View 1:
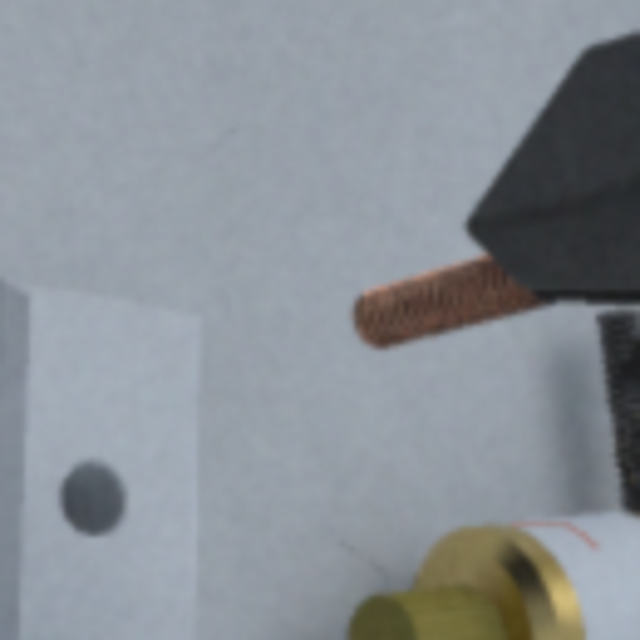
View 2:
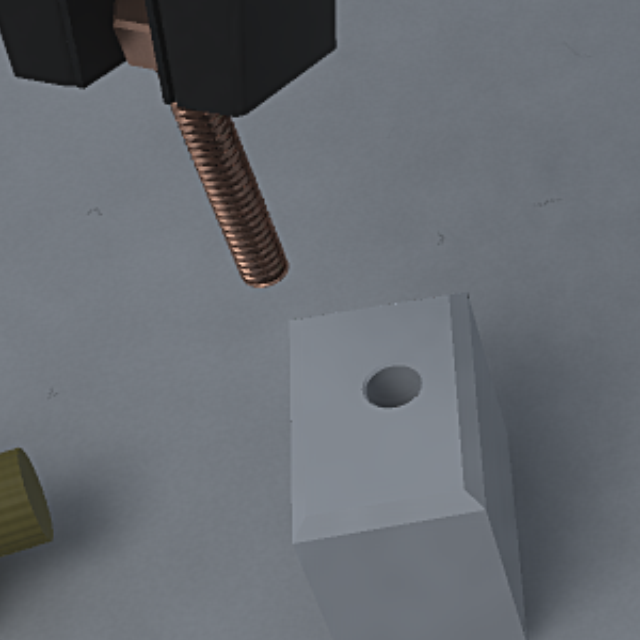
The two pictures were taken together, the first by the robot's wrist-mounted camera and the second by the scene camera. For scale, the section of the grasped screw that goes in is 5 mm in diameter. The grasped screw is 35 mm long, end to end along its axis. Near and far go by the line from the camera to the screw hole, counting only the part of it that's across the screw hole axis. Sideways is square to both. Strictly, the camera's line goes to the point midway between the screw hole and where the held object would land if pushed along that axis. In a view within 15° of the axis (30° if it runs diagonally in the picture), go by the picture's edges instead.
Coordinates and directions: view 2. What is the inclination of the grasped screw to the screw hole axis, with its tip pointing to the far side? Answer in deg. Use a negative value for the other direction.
-2
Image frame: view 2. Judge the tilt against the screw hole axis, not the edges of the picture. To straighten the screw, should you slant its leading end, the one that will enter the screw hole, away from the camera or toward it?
away
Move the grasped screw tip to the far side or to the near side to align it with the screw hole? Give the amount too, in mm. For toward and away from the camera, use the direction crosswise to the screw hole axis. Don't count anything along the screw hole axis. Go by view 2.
8.9 mm to the far side
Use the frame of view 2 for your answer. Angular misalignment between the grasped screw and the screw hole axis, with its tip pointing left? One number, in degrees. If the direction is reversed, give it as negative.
-1
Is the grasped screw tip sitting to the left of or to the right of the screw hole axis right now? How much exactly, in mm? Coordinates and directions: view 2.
8.7 mm left
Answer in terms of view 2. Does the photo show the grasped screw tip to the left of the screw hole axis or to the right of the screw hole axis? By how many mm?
8.7 mm left
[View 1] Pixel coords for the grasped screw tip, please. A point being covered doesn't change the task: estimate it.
(374, 320)
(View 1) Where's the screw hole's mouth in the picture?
(94, 499)
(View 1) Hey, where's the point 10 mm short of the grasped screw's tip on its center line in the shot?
(459, 296)
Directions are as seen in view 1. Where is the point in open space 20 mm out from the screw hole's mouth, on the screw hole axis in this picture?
(223, 462)
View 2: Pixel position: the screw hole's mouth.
(393, 384)
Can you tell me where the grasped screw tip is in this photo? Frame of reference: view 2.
(265, 272)
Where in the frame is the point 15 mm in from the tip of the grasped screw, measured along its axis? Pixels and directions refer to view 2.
(221, 163)
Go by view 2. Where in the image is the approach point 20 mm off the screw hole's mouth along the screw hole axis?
(353, 266)
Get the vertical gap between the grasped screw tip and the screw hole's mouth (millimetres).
31.5
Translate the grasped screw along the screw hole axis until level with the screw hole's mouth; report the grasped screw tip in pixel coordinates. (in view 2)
(338, 463)
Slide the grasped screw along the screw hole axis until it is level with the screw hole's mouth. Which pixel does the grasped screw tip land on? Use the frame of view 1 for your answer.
(158, 394)
